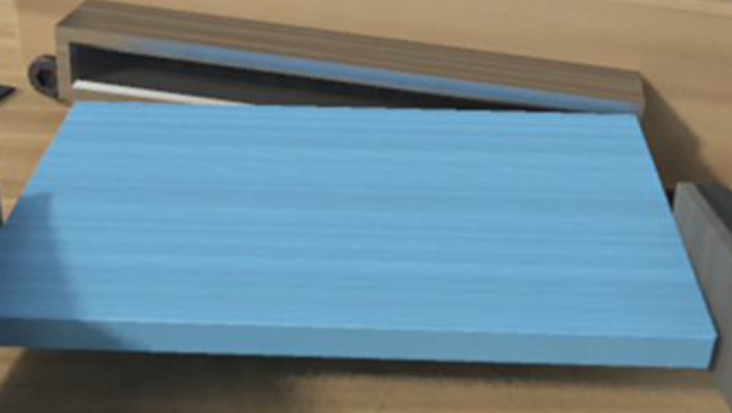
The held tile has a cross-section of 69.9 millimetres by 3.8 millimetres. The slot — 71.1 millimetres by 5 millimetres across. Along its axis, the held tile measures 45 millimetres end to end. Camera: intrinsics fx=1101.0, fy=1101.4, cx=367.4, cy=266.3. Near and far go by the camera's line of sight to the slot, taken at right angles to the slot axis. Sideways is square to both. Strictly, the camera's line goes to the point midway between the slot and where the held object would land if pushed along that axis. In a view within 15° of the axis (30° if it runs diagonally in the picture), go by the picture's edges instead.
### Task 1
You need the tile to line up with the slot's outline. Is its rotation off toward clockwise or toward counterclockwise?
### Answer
It's off toward counterclockwise.
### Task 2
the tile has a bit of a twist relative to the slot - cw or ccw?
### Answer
ccw
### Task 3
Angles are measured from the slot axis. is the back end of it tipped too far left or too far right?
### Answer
right
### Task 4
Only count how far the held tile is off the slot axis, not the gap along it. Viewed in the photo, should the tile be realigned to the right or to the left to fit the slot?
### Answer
Left
